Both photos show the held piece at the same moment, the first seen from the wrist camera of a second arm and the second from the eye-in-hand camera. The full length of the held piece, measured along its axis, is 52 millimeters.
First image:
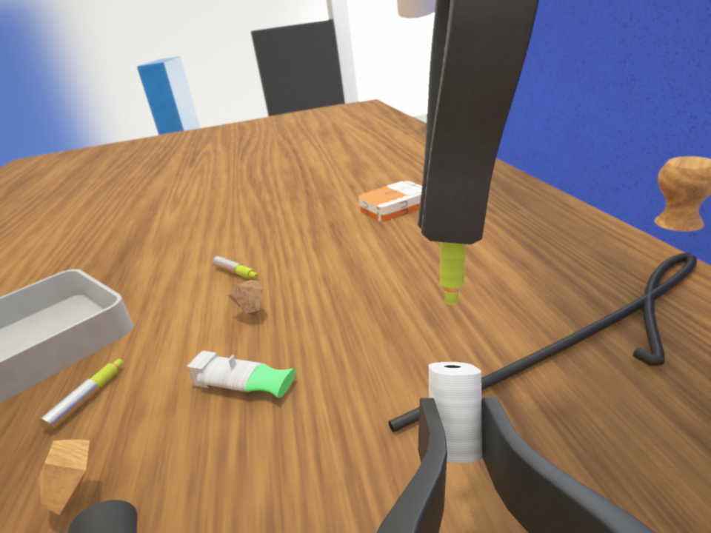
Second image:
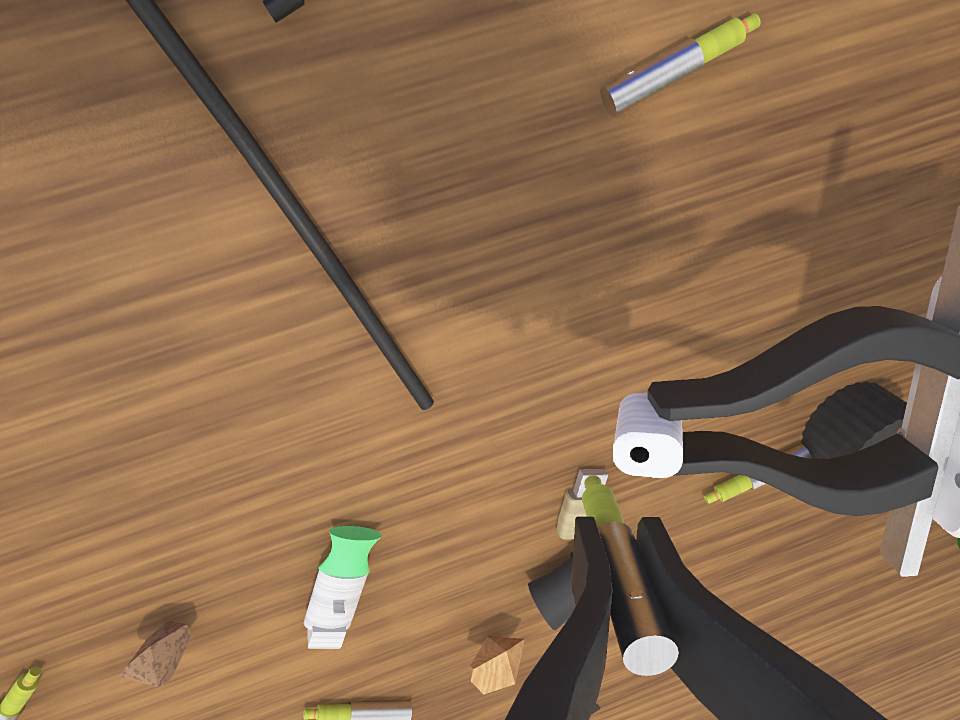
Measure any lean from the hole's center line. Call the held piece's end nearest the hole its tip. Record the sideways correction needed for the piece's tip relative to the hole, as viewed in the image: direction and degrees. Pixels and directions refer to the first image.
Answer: Right, 2°
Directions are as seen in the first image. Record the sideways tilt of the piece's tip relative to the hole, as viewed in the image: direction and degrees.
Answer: Left, 2°
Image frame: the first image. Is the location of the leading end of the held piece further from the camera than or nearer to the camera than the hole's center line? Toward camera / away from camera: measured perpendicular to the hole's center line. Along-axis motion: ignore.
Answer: Further
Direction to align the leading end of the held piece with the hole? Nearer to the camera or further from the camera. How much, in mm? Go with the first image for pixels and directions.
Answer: Nearer, 11 mm
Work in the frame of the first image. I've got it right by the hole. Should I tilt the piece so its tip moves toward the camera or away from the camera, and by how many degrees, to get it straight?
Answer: Tip toward the camera, 17°
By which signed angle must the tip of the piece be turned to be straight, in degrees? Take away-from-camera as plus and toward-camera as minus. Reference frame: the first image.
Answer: -17°
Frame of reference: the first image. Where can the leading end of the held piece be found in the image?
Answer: (451, 302)
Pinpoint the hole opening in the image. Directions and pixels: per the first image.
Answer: (452, 366)
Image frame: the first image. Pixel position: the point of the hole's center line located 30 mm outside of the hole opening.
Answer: (451, 266)
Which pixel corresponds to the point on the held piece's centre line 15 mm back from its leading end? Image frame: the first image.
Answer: (452, 257)
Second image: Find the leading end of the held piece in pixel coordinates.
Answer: (592, 482)
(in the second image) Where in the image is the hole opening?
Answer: (639, 454)
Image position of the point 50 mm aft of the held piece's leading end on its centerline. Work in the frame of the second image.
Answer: (647, 647)
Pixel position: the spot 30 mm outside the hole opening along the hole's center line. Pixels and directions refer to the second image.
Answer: (634, 522)
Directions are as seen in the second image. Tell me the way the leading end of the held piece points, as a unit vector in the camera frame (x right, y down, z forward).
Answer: [-0.03, -0.41, 0.91]
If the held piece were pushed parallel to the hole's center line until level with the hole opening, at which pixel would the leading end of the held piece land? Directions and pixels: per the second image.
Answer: (599, 444)
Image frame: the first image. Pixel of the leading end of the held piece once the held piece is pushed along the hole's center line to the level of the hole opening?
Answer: (452, 360)
